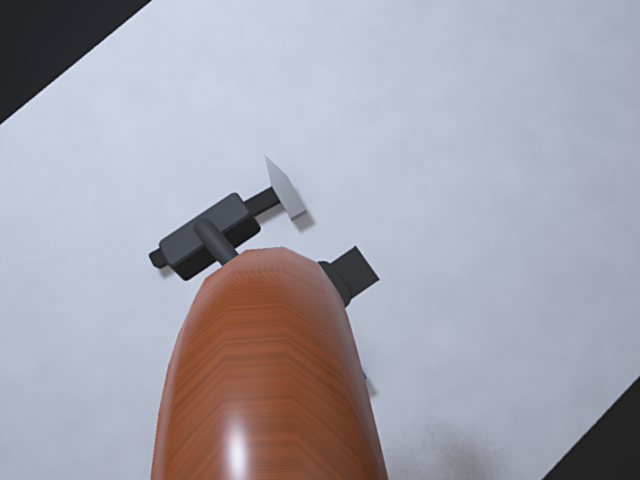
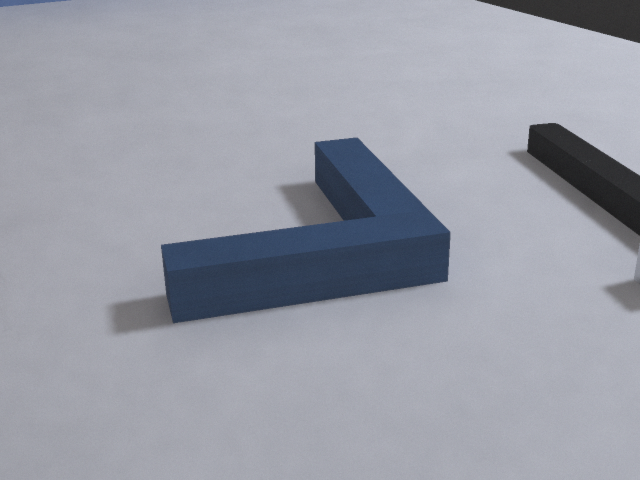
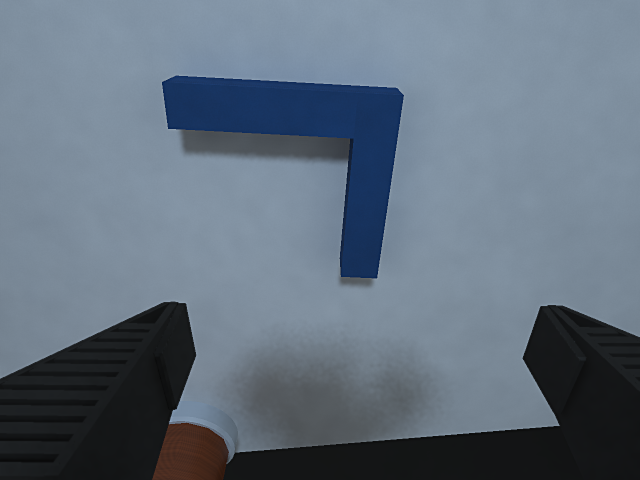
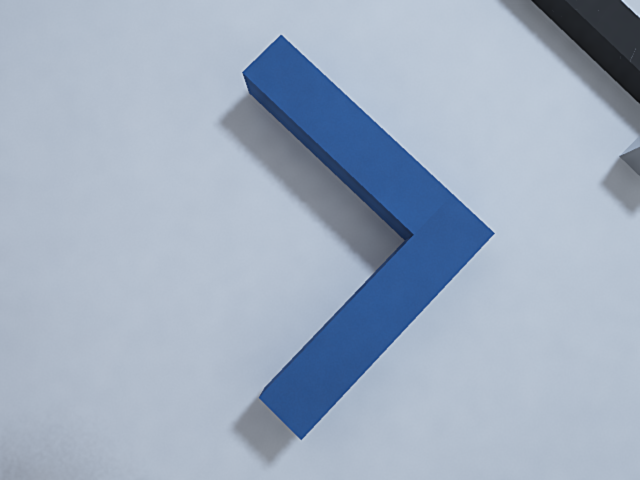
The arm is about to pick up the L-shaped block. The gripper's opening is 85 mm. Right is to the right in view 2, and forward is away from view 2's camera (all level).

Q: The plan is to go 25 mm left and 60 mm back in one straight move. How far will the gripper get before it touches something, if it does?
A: All the way
